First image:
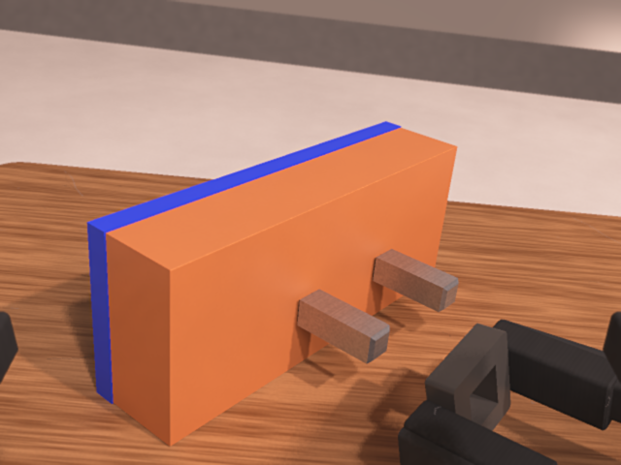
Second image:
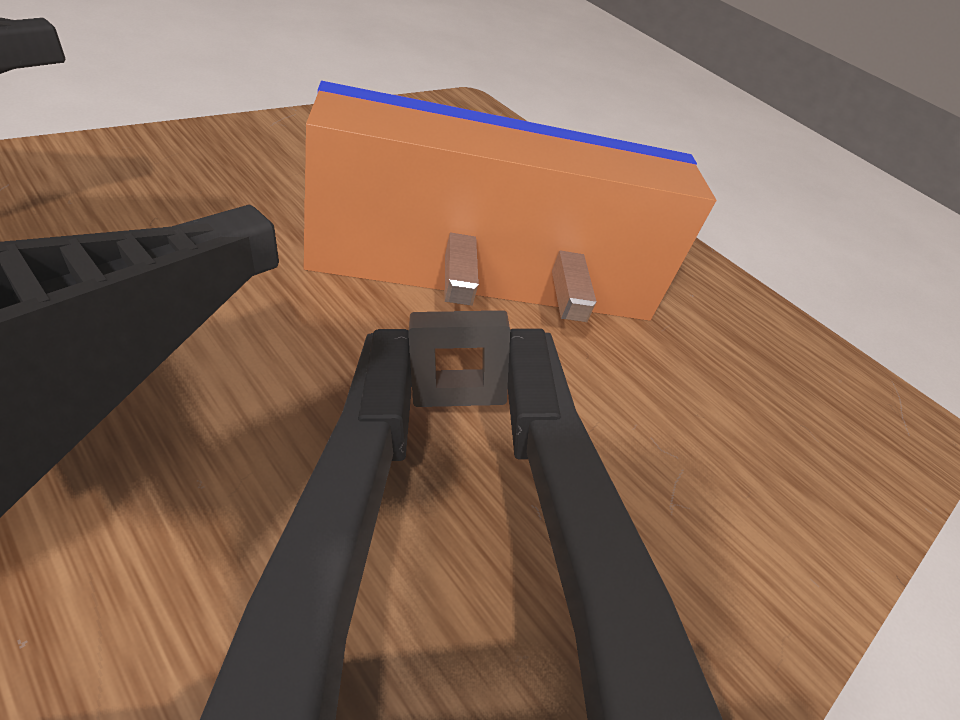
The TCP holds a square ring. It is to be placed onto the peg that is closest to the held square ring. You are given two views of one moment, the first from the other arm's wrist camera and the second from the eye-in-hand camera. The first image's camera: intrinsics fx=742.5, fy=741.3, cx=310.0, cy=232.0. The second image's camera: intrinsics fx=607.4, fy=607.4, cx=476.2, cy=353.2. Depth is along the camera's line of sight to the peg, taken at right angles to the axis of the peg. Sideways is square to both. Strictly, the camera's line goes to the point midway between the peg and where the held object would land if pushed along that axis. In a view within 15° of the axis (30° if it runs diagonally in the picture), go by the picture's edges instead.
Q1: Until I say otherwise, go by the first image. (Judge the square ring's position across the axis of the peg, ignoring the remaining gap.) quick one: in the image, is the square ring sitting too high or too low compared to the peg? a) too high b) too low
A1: b
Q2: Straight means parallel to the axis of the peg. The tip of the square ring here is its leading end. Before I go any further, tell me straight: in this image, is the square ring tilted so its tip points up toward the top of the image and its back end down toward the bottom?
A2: No
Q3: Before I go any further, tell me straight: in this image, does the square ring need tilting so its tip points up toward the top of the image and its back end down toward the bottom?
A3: Yes
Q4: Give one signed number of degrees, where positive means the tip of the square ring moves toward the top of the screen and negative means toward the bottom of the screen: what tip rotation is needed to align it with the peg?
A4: 7
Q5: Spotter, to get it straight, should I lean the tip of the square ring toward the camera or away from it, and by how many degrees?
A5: Toward the camera, 7°
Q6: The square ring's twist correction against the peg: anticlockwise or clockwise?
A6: The twist correction is clockwise.
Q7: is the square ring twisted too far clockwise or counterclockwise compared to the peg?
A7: counterclockwise
